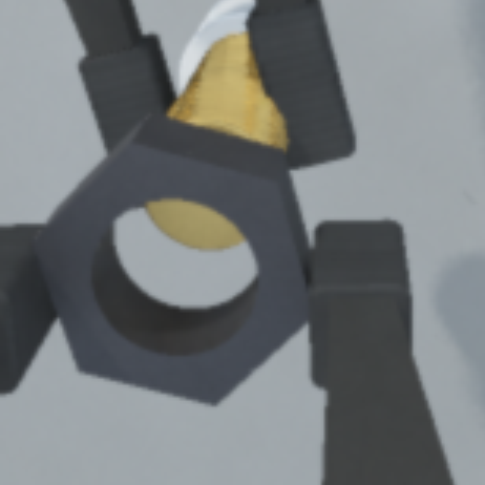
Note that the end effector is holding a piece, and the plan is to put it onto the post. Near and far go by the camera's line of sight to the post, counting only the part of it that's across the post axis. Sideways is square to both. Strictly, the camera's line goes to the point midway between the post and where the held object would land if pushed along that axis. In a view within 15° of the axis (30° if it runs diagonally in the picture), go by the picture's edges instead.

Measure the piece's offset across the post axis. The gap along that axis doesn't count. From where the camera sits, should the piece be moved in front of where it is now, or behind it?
in front
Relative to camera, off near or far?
Far
